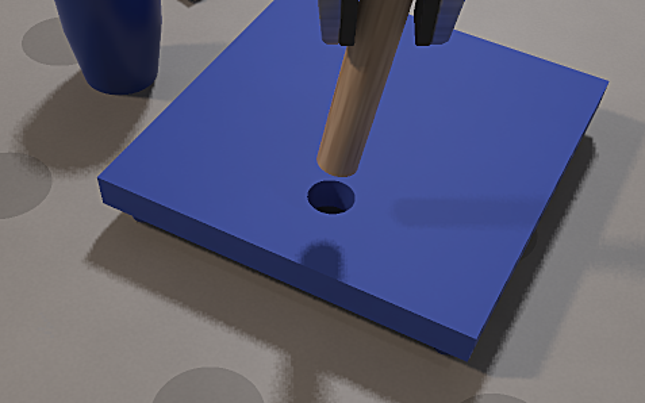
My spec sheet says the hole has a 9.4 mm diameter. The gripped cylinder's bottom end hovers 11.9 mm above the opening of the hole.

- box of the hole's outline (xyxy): [307, 180, 355, 214]
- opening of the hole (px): [331, 196]
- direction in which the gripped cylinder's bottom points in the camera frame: [-0.20, 0.53, 0.82]
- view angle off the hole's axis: 47°
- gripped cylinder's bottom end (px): [337, 162]
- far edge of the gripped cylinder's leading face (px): [338, 148]
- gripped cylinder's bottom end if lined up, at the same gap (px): [335, 147]
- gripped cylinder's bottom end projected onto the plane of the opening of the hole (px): [332, 211]
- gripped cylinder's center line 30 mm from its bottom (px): [385, 0]
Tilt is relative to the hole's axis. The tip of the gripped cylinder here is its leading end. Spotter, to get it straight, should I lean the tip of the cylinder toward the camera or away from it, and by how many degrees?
Away from the camera, 2°
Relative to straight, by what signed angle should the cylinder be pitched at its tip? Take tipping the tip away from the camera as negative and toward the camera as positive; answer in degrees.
-2°
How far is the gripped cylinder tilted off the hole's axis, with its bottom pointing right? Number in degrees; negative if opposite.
-9
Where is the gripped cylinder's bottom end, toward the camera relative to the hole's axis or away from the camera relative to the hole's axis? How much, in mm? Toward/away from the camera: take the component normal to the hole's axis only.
toward, 4.0 mm
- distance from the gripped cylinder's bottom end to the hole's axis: 4.0 mm
